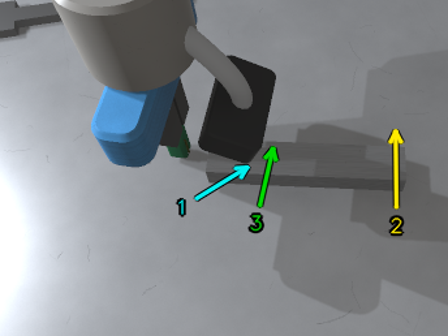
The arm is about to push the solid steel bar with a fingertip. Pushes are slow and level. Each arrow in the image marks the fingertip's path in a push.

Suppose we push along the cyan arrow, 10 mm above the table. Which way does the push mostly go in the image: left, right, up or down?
right

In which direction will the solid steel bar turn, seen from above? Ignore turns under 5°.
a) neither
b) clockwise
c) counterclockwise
b
